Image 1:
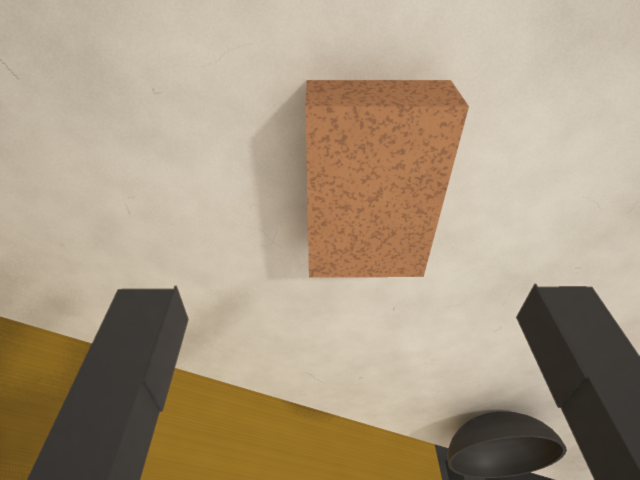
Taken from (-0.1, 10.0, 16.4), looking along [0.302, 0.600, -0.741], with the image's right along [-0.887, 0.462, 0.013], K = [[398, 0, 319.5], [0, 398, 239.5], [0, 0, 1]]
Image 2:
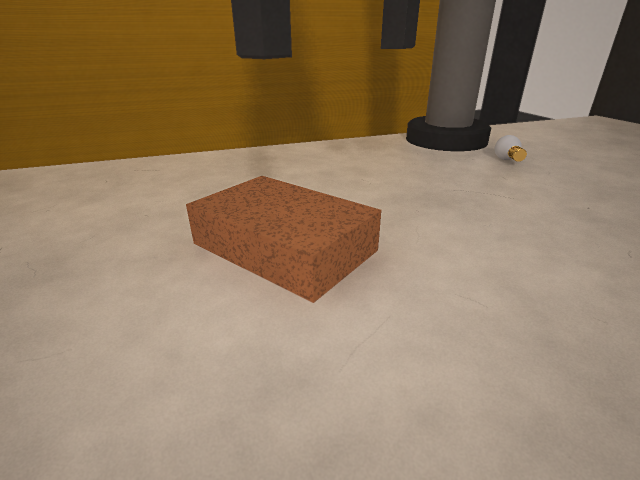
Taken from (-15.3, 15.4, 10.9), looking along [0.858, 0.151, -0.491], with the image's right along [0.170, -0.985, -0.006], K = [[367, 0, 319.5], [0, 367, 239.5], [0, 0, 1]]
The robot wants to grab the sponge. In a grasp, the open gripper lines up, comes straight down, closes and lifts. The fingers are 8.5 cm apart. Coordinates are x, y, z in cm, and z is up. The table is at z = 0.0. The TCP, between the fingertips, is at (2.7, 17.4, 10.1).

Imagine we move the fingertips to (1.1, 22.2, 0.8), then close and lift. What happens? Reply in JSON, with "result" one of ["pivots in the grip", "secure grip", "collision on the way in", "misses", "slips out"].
{"result": "collision on the way in"}
